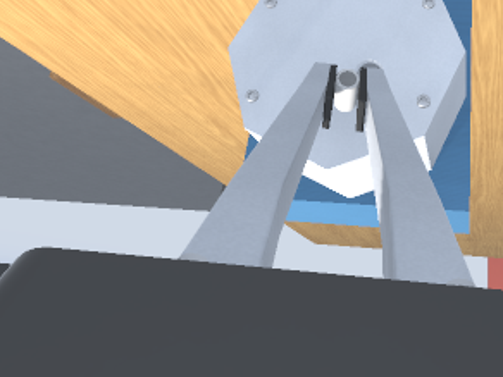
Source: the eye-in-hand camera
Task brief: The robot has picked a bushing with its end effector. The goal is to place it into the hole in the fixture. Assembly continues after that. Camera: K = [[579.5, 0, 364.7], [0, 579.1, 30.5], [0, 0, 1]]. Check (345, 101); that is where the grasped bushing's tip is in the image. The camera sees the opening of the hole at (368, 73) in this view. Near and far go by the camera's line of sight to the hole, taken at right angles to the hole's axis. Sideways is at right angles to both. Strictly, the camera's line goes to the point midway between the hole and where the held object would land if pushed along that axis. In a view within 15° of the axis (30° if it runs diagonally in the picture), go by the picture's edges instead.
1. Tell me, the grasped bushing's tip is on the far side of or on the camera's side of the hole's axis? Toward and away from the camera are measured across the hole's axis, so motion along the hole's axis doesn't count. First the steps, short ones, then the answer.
Tip at (345, 101), hole at (368, 73)
Gap along the axis ≈ 3.6 mm
Pushed straight in, it lands at (347, 105)
Its miss has a component of 21.6 px towards the camera
Scale that way ≈ 2.76 px/mm
Offset = 21.6 / 2.76 = 7.8 mm
Answer: camera's side
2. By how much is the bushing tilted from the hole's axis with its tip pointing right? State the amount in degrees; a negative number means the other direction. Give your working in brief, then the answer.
Tip at (345, 101)
10 mm back along its center line: (346, 87)
If it were straight, that would be at (339, 89)
The difference has a component of 7.8 px right
At about 3.28 px/mm, that's 7.8 / 3.28 = 2.4 mm
Its back end leans asin(2.4 / 10) = 14° that way, so its tip points left
Answer: -14
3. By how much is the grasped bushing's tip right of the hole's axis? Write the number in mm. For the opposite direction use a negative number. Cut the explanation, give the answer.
-10.7
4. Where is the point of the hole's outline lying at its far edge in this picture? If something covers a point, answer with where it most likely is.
(364, 62)
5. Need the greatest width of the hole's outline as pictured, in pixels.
25
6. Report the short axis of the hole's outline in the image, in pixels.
22
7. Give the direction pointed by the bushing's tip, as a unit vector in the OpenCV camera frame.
[-0.07, 0.54, 0.84]
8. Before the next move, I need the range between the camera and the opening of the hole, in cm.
19.4 cm
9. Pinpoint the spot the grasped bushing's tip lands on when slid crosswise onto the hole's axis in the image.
(367, 68)
